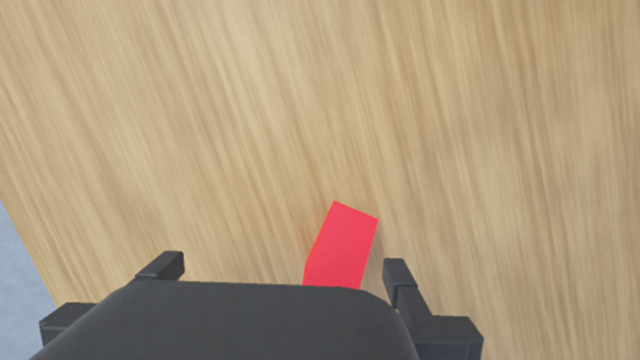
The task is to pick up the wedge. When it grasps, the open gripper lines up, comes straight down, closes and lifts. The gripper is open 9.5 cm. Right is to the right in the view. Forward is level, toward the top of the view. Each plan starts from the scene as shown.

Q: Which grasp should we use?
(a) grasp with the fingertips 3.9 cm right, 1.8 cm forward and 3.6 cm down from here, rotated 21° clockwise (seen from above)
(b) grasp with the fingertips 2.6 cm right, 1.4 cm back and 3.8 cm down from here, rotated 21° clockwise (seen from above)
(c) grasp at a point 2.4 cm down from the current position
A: (b)

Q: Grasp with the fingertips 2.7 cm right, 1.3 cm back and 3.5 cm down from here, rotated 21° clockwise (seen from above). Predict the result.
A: It's held firmly, and lifts cleanly.

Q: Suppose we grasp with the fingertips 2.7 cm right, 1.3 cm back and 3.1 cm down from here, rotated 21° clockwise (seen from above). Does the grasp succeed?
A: Yes
